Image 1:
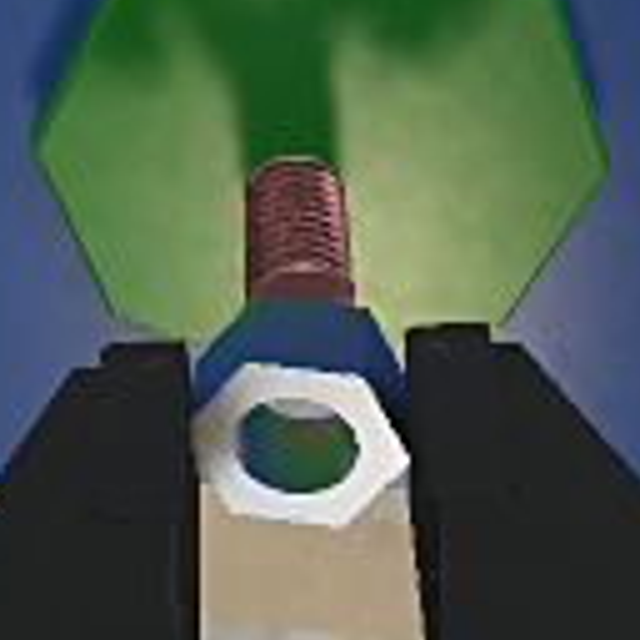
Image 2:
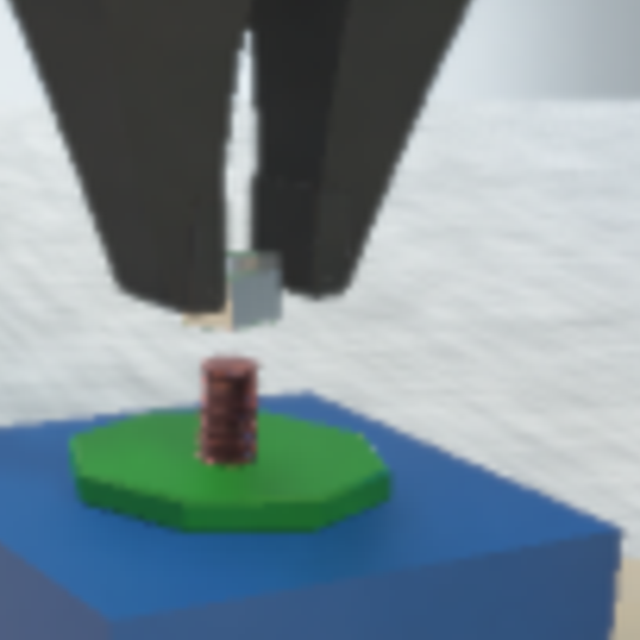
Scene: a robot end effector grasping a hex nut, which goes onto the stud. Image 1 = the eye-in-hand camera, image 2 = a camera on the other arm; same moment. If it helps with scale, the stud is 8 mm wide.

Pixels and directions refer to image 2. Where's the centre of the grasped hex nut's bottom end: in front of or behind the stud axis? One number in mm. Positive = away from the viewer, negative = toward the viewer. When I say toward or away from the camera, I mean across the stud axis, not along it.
0.0
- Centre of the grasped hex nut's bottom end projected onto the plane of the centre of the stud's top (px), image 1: [300, 309]
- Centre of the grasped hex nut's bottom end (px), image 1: [304, 372]
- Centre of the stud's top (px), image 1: [300, 310]
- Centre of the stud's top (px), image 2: [230, 361]
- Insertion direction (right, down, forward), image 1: [-0.05, -0.44, 0.90]
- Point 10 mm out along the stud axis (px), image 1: [306, 413]
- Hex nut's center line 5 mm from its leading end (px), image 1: [298, 426]
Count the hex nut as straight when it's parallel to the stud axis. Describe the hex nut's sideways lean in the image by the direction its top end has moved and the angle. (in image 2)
Left, 6°
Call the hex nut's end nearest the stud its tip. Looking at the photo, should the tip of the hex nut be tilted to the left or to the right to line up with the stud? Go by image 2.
To the left.
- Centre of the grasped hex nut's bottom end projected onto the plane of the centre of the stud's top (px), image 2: [230, 361]
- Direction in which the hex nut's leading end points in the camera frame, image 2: [0.07, 0.95, 0.31]
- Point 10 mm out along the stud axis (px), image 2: [233, 286]
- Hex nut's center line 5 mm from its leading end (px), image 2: [229, 278]
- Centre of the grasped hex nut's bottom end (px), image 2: [232, 315]
